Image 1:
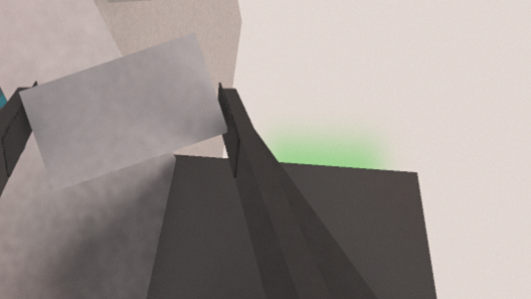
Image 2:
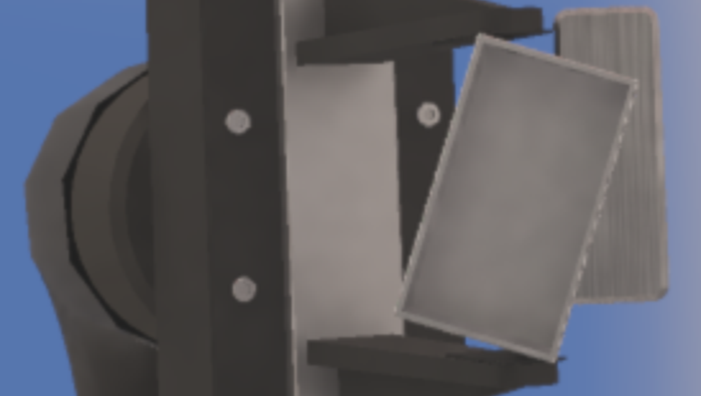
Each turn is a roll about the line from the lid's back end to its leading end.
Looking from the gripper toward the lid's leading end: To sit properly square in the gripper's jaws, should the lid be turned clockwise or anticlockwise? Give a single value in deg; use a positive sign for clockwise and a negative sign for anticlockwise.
19
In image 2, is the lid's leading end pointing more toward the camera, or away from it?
toward
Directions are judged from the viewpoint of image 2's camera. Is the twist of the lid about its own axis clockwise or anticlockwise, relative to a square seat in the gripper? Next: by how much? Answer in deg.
clockwise, 19°
